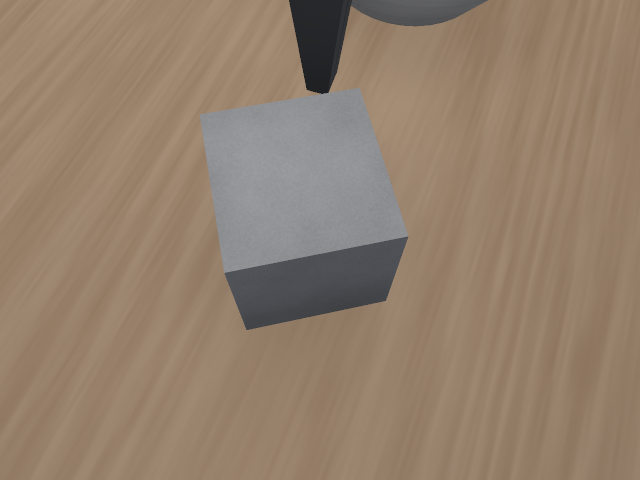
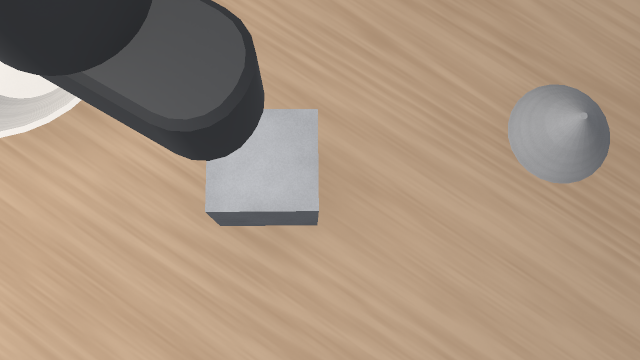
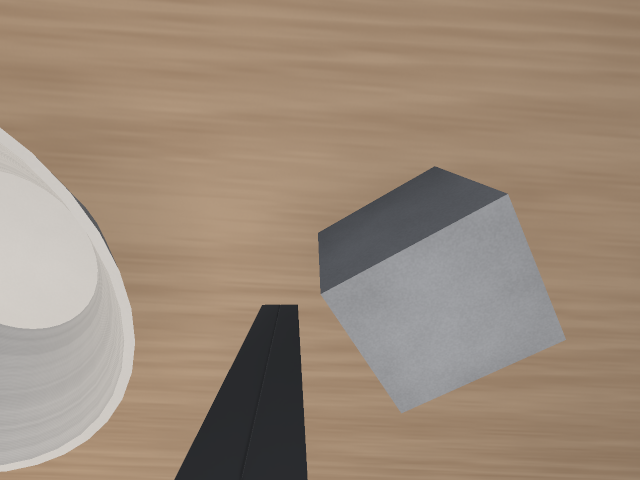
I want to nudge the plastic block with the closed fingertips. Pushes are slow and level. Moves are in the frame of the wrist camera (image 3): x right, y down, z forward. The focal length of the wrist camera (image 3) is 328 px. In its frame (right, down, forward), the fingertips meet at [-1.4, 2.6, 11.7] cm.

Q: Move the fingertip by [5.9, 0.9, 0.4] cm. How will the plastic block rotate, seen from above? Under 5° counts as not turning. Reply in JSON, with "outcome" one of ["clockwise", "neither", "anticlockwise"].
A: {"outcome": "anticlockwise"}
